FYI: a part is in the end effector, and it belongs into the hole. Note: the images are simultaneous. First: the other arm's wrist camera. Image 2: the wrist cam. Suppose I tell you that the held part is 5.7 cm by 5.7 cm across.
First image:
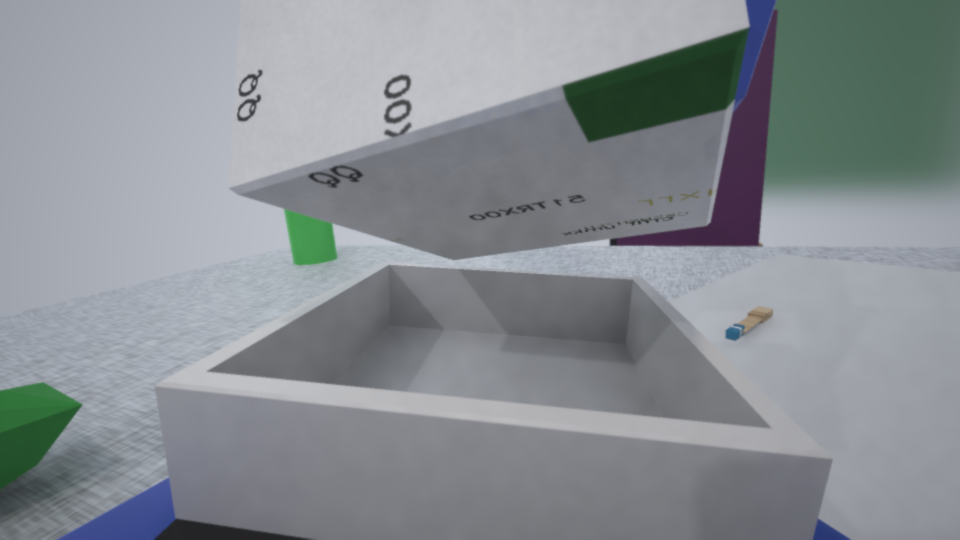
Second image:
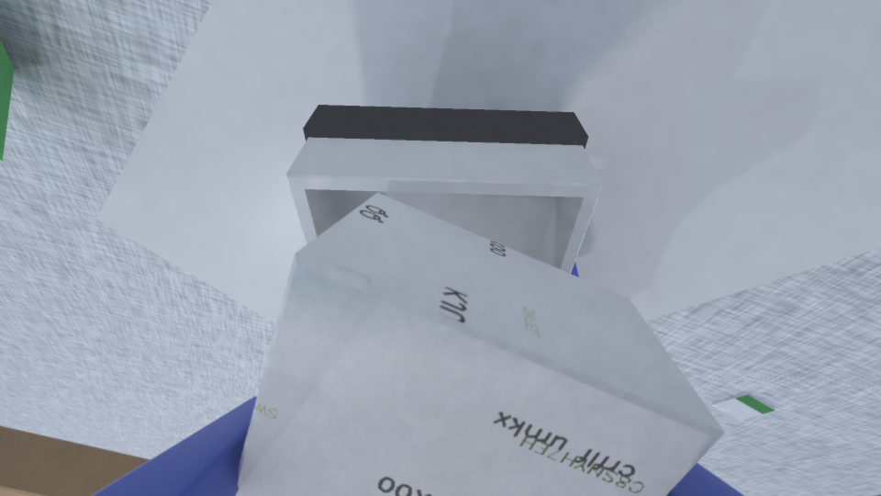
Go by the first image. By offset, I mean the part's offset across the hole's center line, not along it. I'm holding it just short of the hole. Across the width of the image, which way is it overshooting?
To the right.
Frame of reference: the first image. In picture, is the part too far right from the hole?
Yes
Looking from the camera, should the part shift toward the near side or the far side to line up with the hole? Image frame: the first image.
Far side
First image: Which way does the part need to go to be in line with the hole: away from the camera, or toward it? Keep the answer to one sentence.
It needs to go away from the camera.
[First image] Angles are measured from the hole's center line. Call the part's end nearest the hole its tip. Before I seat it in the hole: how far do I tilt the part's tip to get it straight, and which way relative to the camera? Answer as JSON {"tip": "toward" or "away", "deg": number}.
{"tip": "away", "deg": 22}
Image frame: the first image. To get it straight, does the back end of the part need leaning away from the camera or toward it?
Toward the camera
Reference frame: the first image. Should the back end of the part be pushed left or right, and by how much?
Right, 5°
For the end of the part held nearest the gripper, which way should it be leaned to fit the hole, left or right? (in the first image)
right
